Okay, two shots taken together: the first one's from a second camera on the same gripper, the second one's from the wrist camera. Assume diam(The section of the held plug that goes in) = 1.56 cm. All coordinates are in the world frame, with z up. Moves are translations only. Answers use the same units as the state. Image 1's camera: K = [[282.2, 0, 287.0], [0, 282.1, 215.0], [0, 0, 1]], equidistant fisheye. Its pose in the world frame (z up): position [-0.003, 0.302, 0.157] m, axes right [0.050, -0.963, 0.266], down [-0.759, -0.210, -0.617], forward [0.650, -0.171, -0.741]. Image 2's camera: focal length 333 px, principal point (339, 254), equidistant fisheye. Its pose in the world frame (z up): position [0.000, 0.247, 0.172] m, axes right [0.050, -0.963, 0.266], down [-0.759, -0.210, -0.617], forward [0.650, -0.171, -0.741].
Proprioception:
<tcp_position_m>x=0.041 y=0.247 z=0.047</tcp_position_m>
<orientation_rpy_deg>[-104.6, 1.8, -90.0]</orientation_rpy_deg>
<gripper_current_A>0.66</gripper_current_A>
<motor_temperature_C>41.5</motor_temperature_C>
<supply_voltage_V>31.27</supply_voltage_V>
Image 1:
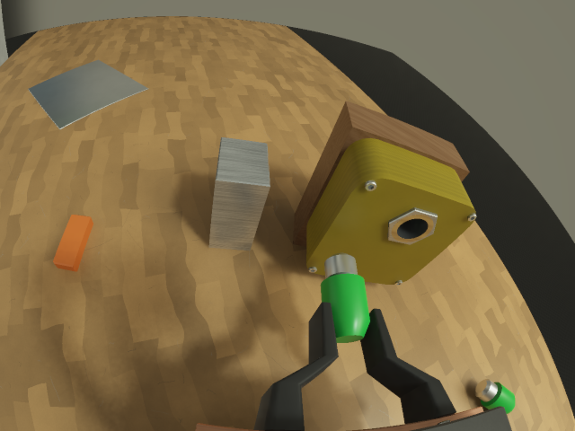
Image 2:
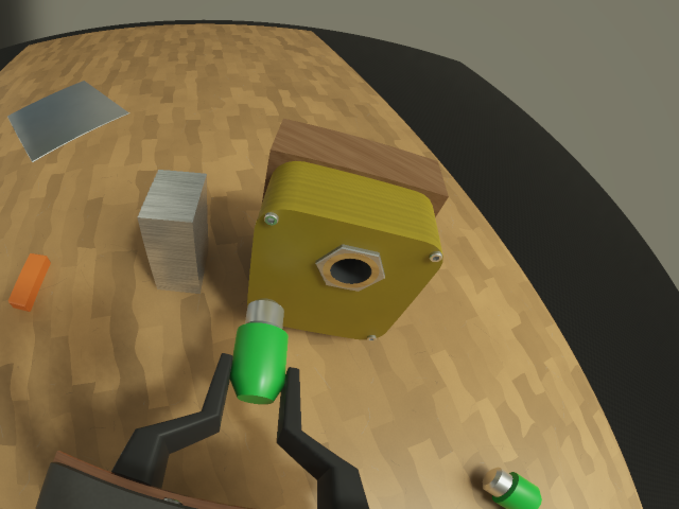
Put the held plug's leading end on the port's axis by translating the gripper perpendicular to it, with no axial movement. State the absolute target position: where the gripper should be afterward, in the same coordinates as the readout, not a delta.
x=0.041 y=0.218 z=0.072
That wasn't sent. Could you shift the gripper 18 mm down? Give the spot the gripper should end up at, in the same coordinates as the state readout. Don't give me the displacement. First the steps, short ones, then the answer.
Now at x=0.041 y=0.247 z=0.047
Move by x=0.000 y=0.000 z=-0.018
x: 0.041 + 0.000 = 0.041
y: 0.247 + 0.000 = 0.247
z: 0.047 - 0.018 = 0.029
So: x=0.041 y=0.247 z=0.029
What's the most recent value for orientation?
[-104.6, 1.8, -90.0]
